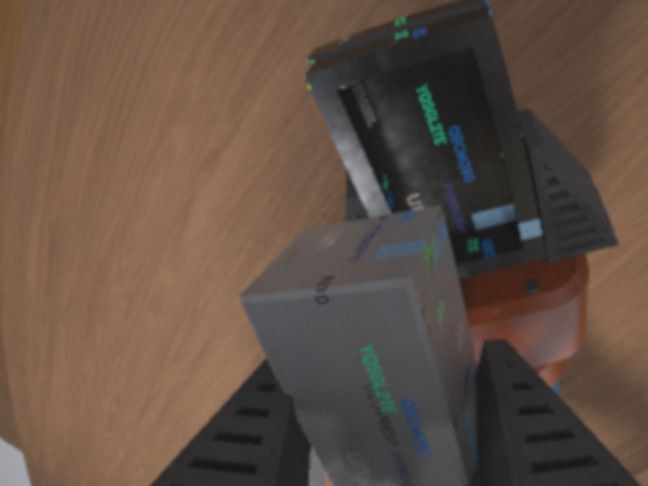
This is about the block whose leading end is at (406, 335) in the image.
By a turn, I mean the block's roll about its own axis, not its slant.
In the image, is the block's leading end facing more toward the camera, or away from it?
Away
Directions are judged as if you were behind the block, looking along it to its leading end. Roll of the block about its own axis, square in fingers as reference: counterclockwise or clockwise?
Counterclockwise
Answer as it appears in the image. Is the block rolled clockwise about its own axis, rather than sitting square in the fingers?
No
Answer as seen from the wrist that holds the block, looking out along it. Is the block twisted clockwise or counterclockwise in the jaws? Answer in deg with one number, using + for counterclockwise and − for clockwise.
15
